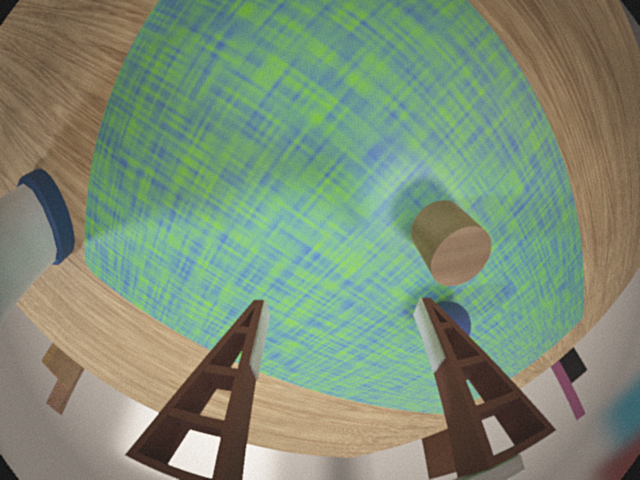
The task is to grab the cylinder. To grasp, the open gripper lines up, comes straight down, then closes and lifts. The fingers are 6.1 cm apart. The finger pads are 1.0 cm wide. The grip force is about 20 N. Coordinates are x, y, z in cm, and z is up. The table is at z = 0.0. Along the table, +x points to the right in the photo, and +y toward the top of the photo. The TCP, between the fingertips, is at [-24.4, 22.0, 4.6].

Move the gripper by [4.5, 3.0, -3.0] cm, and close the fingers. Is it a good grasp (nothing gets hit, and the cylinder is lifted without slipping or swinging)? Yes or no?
No

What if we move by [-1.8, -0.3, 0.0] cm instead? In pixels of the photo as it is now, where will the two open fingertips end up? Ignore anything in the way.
[228, 310] and [373, 314]

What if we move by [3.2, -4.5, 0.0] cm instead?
[340, 364] and [443, 354]

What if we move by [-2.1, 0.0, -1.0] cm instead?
[227, 289] and [364, 292]

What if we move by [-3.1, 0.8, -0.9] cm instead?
[202, 276] and [343, 280]

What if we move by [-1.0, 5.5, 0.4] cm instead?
[210, 176] and [427, 177]
